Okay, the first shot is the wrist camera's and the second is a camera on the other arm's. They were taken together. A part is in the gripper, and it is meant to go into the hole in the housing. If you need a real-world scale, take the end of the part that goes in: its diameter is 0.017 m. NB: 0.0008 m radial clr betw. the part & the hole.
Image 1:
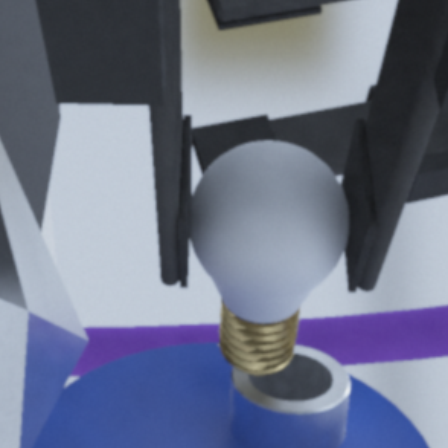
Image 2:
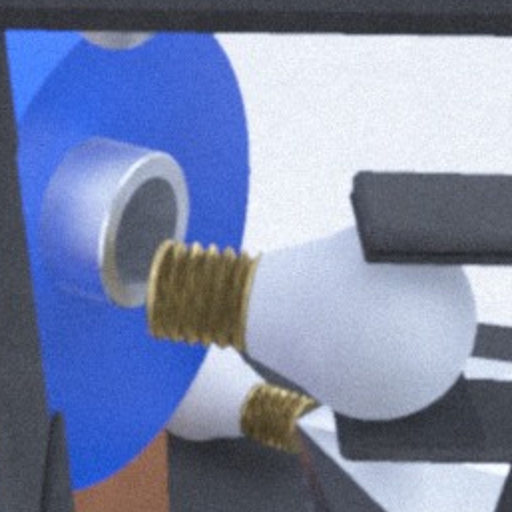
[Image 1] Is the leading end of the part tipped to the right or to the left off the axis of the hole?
left
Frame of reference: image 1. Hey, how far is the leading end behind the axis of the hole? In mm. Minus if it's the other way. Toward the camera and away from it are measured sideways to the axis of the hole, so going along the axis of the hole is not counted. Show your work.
Image 1: leading end at (256, 347), hole at (290, 375)
Image 2: leading end at (159, 289), hole at (147, 233)
Let g be the gap along the axis, d the offset away from image 1's camera, and s the offset to the right in image 1
s ≈ -7.7 mm
In image 1 it looks 5.4 mm out along the axis: 0.83 g + 0.55 d + 0.01 s = 5.4
In image 2 it looks 4.5 mm out along the axis: 0.86 g - 0.47 d - 0.2 s = 4.5
Solving: g = 4.9 mm, d = 2.6 mm
=> +2.6
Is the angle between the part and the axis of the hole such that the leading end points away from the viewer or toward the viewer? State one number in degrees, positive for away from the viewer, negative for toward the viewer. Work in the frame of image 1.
+17
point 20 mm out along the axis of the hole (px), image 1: (295, 294)
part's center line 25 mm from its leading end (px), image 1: (264, 263)
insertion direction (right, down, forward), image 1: [-0.01, 0.93, 0.35]
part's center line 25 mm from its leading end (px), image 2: (307, 311)
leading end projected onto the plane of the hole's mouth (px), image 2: (135, 281)
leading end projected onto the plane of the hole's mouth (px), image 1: (255, 365)
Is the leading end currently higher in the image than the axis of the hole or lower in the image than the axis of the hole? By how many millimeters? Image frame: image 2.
8.1 mm lower
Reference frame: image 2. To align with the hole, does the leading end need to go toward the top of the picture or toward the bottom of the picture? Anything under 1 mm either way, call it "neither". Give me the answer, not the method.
up
